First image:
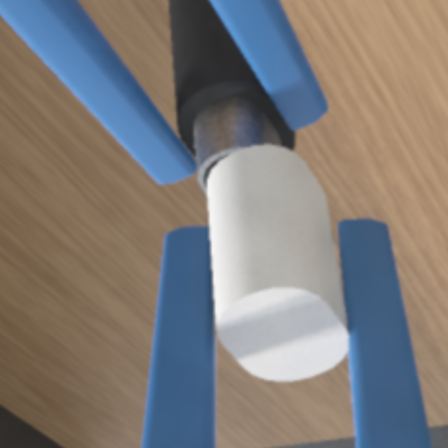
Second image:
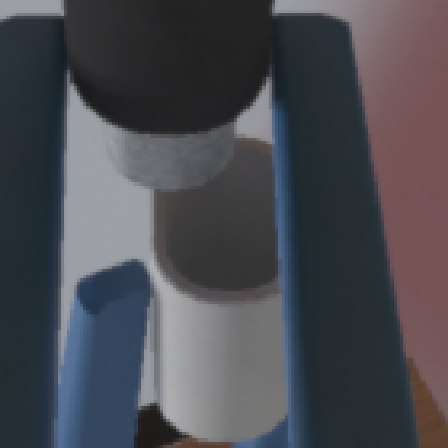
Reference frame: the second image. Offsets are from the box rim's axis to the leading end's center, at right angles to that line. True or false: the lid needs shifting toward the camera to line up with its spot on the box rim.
False

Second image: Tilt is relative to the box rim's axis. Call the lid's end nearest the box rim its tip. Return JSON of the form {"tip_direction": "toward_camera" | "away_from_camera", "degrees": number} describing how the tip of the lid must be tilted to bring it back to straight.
{"tip_direction": "toward_camera", "degrees": 3}

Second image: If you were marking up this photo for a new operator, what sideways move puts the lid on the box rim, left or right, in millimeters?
Left, 5.8 mm

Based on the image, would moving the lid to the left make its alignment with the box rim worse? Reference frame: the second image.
No
